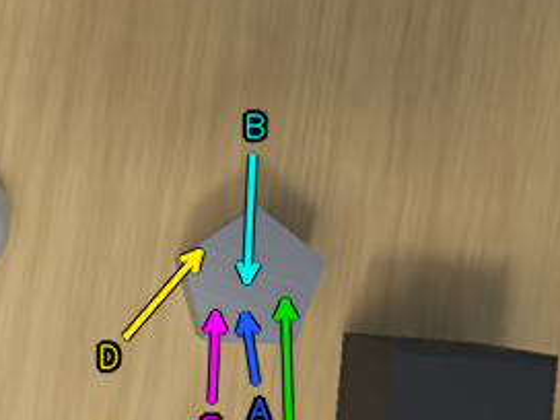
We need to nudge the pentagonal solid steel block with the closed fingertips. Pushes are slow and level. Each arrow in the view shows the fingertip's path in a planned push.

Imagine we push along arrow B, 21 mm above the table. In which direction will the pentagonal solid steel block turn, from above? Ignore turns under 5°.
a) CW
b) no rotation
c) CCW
b
